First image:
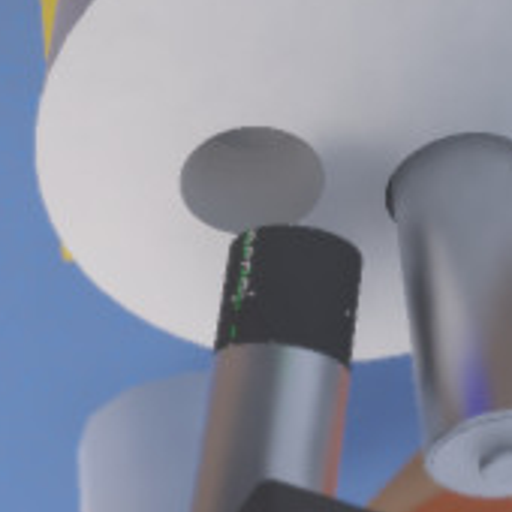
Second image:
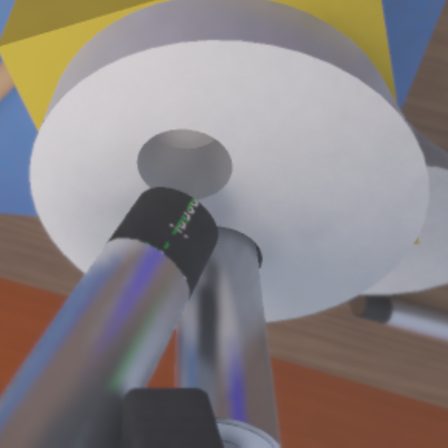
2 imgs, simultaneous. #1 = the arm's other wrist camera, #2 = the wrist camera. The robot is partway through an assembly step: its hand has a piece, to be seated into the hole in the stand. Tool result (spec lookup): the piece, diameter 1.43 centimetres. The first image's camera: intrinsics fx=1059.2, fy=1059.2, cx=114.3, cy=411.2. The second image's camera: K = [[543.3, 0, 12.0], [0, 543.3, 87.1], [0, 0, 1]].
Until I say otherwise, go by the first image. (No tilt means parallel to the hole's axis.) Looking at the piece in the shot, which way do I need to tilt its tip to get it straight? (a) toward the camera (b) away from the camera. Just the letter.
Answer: b

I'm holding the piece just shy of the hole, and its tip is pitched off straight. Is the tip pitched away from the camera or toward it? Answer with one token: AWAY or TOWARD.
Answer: TOWARD

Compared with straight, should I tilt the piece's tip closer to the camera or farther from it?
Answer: Farther from the camera.

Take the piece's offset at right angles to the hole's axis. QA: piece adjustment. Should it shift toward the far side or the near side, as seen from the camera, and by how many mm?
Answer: Near side, 3.1 mm

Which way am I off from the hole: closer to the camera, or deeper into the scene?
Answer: Deeper into the scene.

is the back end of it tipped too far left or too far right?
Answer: left

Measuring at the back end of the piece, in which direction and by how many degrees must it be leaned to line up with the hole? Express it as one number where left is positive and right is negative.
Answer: -9°

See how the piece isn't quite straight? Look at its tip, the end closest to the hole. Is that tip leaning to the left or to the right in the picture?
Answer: Right

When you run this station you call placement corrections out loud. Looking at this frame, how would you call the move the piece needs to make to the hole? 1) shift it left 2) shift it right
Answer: 1

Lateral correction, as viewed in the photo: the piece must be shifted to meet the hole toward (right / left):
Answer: Left
